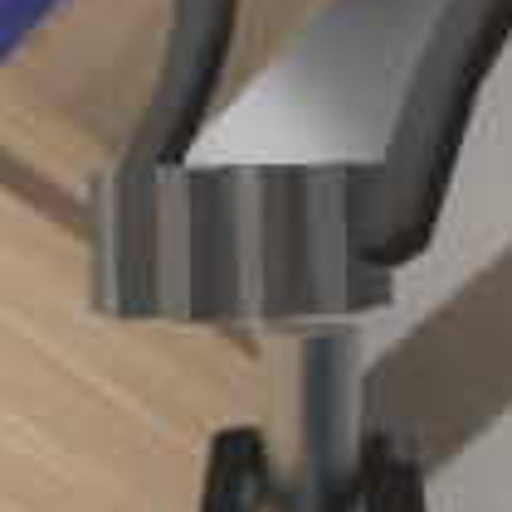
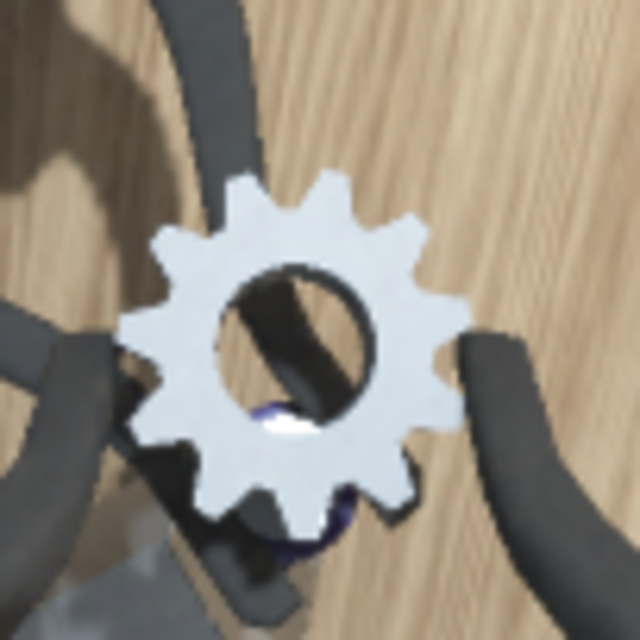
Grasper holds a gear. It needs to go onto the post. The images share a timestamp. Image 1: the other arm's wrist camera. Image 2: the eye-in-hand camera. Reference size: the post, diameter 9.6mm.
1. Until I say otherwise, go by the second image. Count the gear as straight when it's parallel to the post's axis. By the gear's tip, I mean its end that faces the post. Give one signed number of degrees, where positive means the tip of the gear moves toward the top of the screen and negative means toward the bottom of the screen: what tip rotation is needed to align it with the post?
-2
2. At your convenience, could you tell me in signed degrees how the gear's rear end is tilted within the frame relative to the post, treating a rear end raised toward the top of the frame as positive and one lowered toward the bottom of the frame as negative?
-2°
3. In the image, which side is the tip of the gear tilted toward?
Left
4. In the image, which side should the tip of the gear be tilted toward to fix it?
Right
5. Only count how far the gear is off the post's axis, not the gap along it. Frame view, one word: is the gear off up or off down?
up
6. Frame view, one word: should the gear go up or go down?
down
